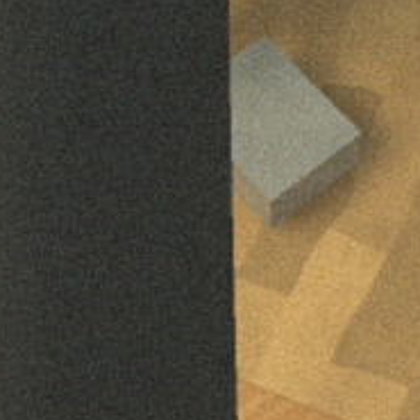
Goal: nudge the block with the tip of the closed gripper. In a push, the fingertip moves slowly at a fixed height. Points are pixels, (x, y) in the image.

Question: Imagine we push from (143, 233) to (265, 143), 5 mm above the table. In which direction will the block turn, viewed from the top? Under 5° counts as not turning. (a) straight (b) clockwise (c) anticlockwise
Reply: a

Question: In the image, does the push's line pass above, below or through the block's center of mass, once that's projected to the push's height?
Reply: Through it

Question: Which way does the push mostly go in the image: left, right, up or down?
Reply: right
